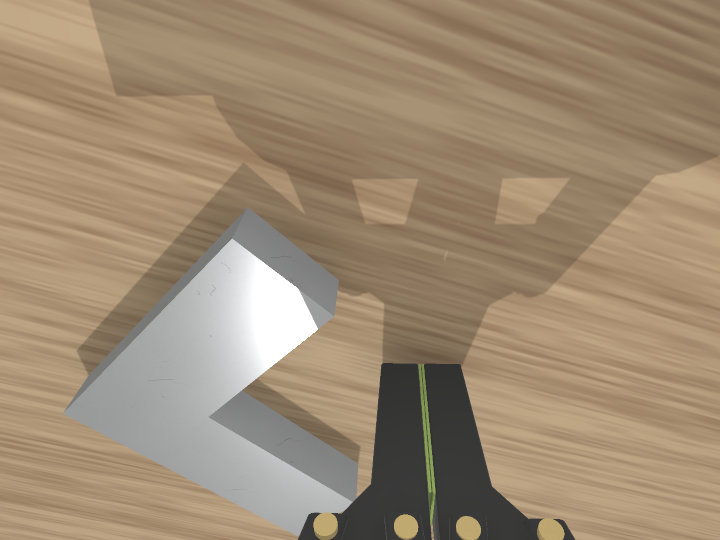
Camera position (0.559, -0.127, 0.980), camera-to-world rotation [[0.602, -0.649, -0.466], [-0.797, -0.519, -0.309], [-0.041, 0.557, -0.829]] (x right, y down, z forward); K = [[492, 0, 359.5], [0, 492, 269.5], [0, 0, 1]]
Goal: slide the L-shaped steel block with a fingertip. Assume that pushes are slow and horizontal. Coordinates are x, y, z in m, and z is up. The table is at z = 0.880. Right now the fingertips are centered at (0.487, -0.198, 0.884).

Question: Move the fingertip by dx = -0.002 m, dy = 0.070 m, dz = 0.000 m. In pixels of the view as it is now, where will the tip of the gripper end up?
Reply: (182, 246)

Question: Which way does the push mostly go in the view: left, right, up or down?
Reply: left

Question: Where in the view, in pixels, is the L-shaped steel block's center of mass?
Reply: (225, 401)

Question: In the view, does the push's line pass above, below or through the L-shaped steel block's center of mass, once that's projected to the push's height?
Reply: Above it

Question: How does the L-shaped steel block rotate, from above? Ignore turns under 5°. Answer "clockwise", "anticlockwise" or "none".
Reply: anticlockwise

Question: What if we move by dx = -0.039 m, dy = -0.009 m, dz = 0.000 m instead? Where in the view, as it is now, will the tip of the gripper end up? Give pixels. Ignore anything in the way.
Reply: (360, 460)

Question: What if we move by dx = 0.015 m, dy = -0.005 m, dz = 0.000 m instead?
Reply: (472, 358)
